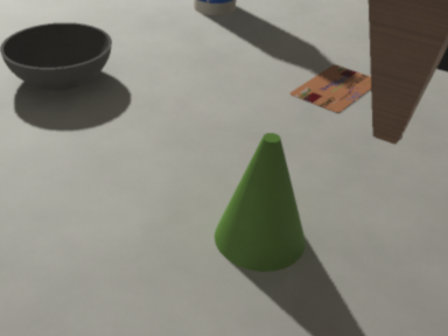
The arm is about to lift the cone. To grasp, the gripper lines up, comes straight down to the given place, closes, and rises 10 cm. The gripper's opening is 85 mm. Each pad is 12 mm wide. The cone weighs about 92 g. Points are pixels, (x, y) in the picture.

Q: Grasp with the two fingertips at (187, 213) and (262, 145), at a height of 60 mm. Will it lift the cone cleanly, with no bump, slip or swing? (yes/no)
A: no
